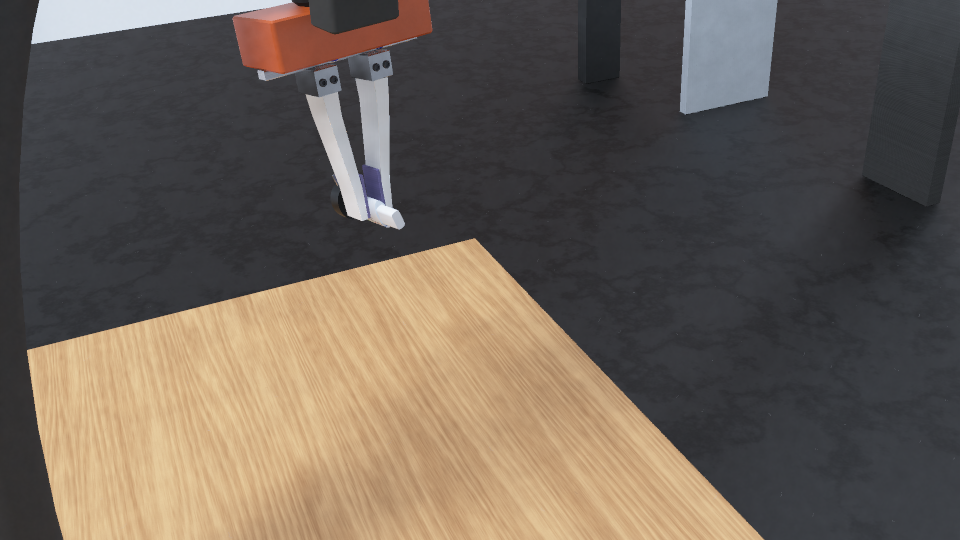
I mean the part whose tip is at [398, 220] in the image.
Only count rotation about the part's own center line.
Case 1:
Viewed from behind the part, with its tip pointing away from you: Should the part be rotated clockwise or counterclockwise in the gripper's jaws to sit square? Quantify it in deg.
Counterclockwise, 17°
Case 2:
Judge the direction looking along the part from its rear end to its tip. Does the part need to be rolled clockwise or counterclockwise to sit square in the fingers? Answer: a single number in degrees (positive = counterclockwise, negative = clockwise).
17
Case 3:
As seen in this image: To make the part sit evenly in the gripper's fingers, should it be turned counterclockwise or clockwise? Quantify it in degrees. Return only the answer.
Clockwise, 17°
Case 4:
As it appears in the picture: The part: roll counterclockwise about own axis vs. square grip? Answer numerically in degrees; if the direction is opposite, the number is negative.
17
